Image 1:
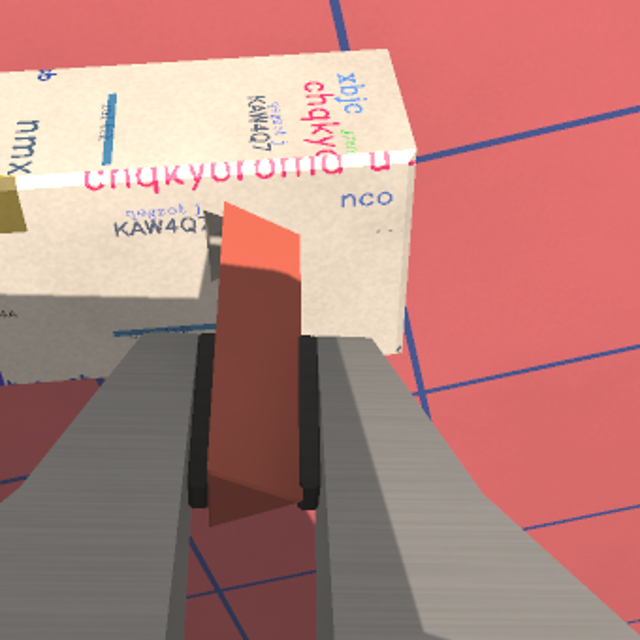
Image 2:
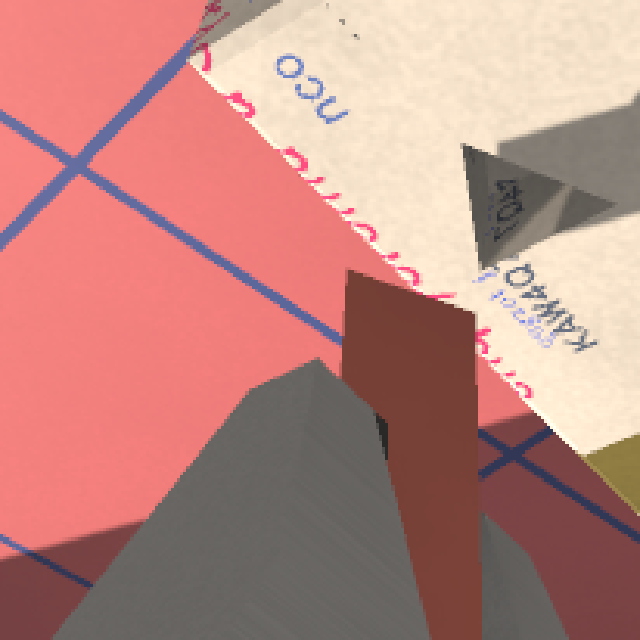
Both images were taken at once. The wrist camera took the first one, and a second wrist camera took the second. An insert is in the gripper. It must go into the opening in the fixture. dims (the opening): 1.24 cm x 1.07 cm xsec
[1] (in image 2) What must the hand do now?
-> Swing the insert's back end 6° to the left, pivoting on its tip. Roll it 4° anticlockwise, as seen from its back end. Shift the insert 7.9 mm to the right and 4.7 mm toward the viewer. Then push it straight in.
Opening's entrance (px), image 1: (235, 245)
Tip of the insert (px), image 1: (249, 231)
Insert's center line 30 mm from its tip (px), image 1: (241, 455)
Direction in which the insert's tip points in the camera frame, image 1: [-0.01, -0.71, 0.70]
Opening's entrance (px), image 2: (519, 207)
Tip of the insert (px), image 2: (395, 314)
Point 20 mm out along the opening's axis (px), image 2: (499, 410)
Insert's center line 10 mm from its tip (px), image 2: (391, 421)
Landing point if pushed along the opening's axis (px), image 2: (407, 240)
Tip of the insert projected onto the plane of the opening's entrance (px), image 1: (246, 189)
